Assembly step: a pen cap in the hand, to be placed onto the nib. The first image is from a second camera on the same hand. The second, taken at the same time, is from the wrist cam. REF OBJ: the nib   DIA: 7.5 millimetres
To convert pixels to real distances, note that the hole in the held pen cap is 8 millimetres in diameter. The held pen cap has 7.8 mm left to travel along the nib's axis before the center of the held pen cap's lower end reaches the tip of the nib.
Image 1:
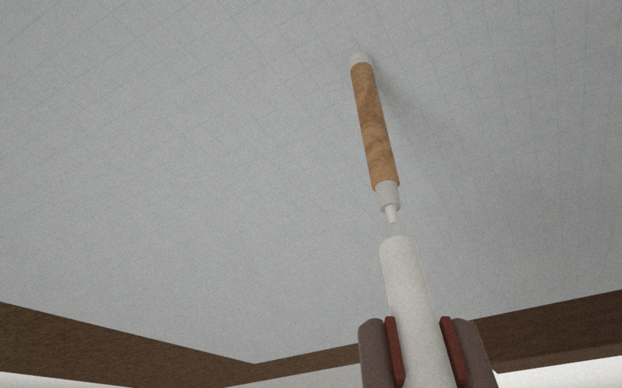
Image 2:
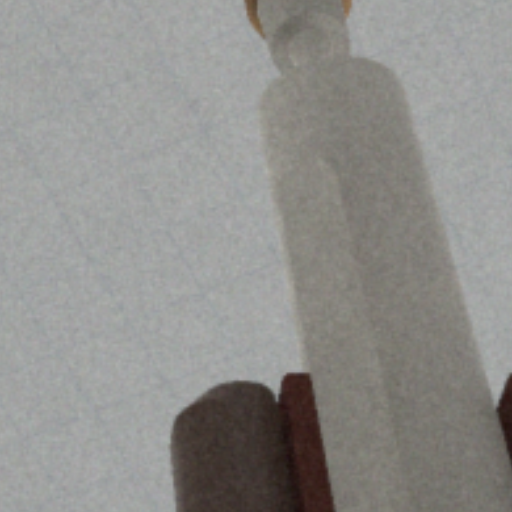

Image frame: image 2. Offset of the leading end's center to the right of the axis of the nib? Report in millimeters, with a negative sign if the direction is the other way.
0.5
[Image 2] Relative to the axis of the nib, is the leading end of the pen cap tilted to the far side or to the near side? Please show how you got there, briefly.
Leading end at (331, 106)
30 mm back along its center line: (412, 461)
If it were straight, that would be at (396, 355)
The difference has a component of 123.5 px to the far side
At about 13.54 px/mm, that's 123.5 / 13.54 = 9.1 mm
Its rear end leans asin(9.1 / 30) = 18° that way, so its leading end points to the near side
Answer: near side
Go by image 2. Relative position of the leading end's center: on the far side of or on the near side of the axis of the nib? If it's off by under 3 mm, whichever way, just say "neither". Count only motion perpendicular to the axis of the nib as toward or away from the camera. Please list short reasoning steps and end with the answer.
Image 2: leading end at (331, 106), nib at (318, 79)
Image 1: leading end at (397, 248), nib at (393, 223)
Let g be the gap along the axis, d the offset away from image 2's camera, and s the offset to the right in image 2
s ≈ 0.5 mm
In image 2 it looks 2.1 mm out along the axis: 0.48 g + 0.88 d = 2.1
In image 1 it looks 7.7 mm out along the axis: 0.88 g - 0.48 d + 0.01 s = 7.7
Solving: g = 7.7 mm, d = -1.8 mm
Answer: neither
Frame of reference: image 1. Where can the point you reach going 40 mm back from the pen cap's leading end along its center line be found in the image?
(426, 374)
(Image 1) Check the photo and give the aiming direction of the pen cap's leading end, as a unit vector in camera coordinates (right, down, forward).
[0.00, -0.63, 0.78]
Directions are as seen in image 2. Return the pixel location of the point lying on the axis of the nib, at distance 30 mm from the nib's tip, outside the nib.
(375, 302)
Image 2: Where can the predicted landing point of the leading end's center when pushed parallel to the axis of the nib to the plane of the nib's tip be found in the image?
(319, 58)
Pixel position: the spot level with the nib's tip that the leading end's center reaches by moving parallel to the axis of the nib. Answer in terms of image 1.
(393, 226)
